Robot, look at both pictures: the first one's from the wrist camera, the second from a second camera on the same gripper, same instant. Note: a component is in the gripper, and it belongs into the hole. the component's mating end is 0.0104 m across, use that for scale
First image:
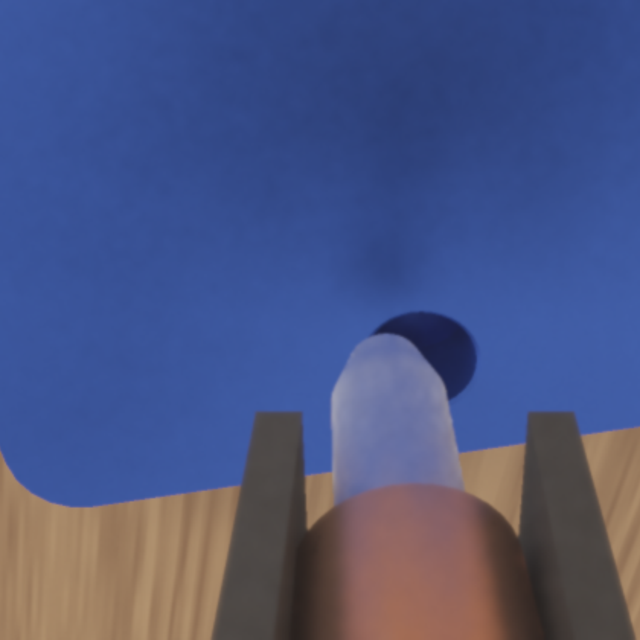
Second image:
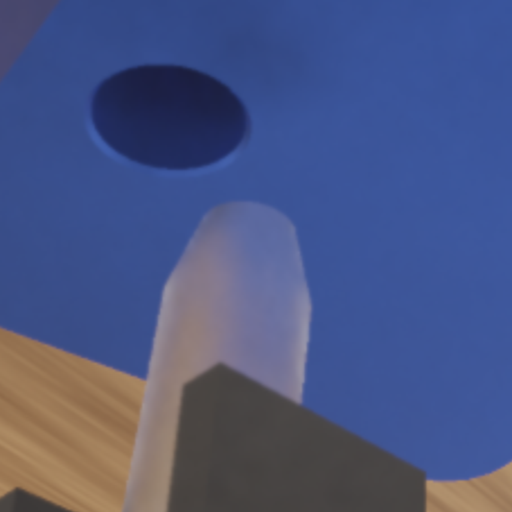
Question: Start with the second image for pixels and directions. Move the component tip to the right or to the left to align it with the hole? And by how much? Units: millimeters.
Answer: 6.9 mm left

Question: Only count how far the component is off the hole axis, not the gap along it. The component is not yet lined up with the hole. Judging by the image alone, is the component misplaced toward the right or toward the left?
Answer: Toward the right

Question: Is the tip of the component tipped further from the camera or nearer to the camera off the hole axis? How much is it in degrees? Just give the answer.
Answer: 3.0° nearer

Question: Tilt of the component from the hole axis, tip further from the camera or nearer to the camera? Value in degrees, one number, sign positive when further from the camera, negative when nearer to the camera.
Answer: -3.0
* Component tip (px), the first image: (384, 364)
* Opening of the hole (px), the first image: (420, 363)
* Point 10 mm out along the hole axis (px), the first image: (423, 420)
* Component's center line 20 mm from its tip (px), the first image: (400, 506)
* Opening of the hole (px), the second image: (168, 123)
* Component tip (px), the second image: (248, 230)
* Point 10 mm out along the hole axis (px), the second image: (151, 225)
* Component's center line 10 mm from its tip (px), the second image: (230, 348)
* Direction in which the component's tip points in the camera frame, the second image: [0.05, -0.73, 0.68]
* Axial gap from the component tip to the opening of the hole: 9.2 mm
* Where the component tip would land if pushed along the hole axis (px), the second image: (257, 136)
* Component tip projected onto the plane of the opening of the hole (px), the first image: (385, 315)
